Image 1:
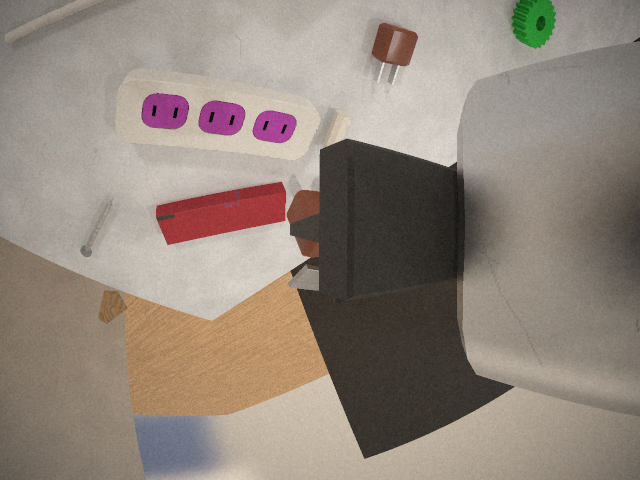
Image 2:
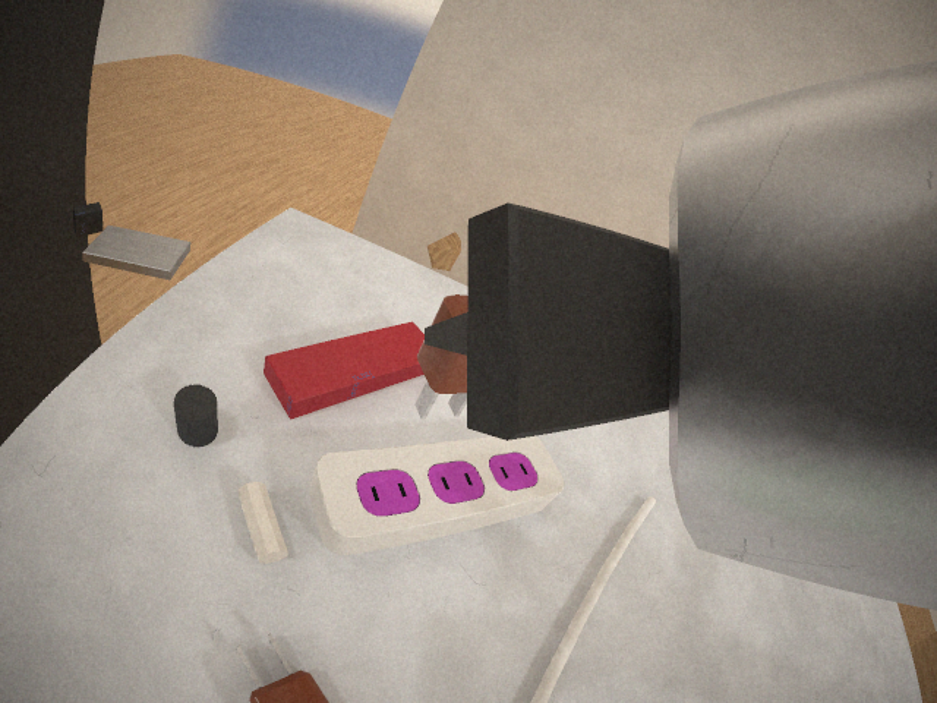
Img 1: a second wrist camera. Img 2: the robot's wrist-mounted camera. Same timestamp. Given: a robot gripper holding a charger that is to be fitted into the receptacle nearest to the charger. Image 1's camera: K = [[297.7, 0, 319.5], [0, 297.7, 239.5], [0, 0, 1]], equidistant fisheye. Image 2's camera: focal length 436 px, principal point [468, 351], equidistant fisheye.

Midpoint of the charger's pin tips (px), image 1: [302, 180]
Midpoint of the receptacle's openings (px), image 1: [274, 127]
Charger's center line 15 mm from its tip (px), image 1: [312, 200]
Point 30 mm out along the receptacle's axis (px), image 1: [287, 152]
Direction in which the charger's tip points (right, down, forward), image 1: [-0.34, -0.74, 0.57]
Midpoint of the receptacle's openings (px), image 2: [388, 491]
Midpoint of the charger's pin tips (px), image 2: [436, 411]
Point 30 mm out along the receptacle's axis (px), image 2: [410, 453]
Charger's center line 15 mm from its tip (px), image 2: [453, 381]
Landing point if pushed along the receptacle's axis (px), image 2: [389, 494]
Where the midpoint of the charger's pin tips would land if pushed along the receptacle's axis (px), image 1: [275, 125]

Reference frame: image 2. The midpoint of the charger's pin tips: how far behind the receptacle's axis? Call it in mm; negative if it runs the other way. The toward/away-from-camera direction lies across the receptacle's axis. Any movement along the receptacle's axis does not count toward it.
-0.8
